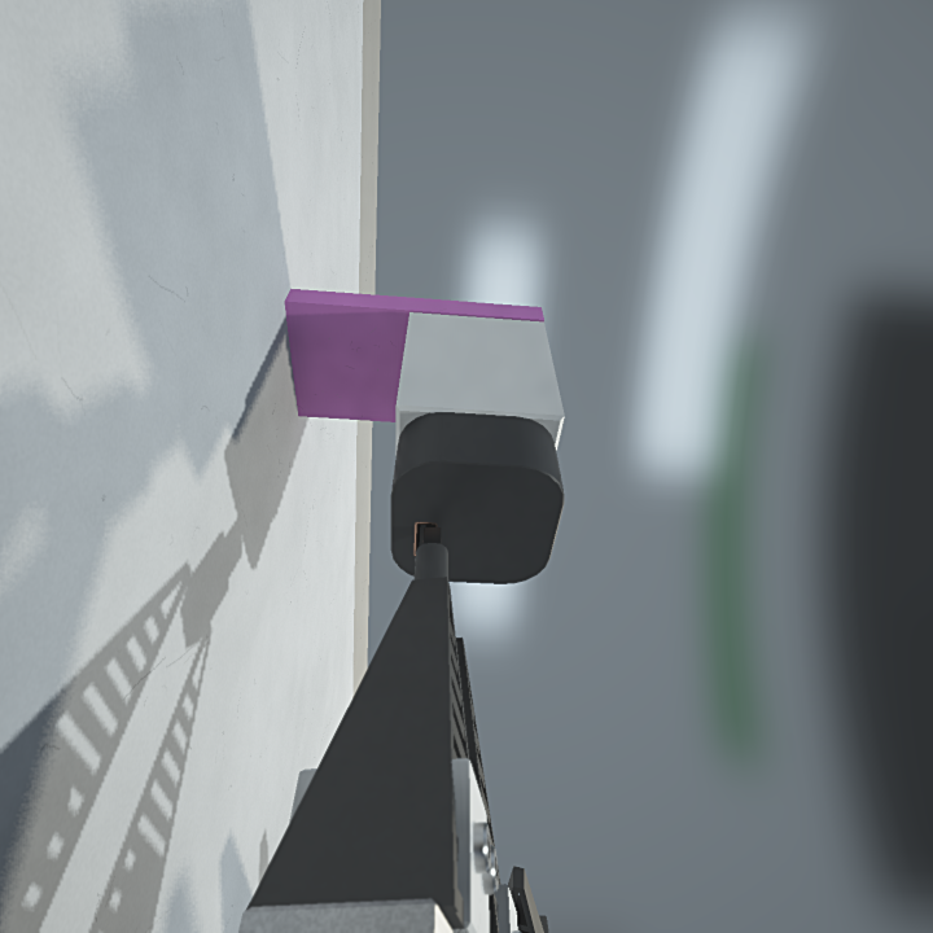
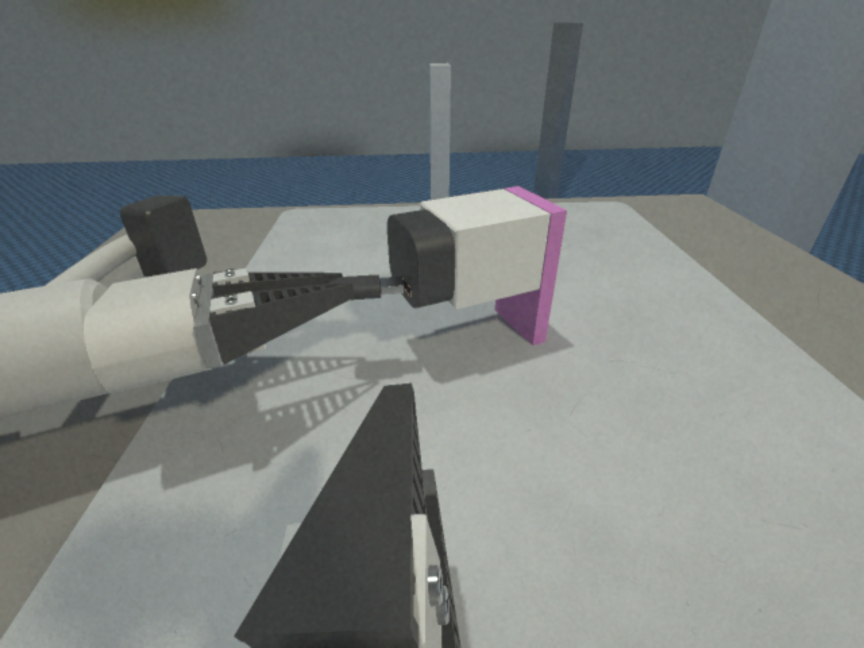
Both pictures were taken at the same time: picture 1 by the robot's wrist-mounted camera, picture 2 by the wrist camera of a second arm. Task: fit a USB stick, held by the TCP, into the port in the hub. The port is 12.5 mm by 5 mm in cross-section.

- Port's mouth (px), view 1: (425, 539)
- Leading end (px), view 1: (433, 546)
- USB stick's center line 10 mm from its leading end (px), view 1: (432, 568)
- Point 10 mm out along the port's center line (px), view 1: (423, 569)
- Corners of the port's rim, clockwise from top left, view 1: (416, 522), (436, 523), (433, 556), (415, 555)
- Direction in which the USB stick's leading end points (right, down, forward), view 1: [-0.04, -0.41, 0.91]
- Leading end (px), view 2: (403, 284)
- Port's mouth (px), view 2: (406, 286)
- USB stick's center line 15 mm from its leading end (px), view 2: (374, 286)
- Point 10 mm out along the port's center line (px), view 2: (388, 290)
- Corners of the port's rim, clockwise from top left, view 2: (401, 277), (410, 288), (410, 296), (402, 285)
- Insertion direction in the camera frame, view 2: [0.91, -0.23, 0.34]
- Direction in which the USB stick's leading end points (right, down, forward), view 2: [0.99, -0.07, 0.11]
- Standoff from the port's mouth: 1.8 mm
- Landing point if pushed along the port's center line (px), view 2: (406, 283)
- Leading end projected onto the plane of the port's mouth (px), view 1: (433, 541)

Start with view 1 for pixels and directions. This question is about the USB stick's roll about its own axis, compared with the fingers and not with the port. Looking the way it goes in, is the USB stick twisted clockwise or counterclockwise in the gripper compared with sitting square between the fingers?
It's twisted clockwise in the gripper.

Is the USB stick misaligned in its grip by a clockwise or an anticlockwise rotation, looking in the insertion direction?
Clockwise

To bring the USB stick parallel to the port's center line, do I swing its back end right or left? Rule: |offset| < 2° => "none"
none

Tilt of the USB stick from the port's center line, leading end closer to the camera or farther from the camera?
Farther

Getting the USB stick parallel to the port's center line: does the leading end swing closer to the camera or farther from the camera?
Closer

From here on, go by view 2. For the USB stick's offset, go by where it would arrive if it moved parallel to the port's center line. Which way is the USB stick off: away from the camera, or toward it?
toward

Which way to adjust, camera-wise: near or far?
Far.
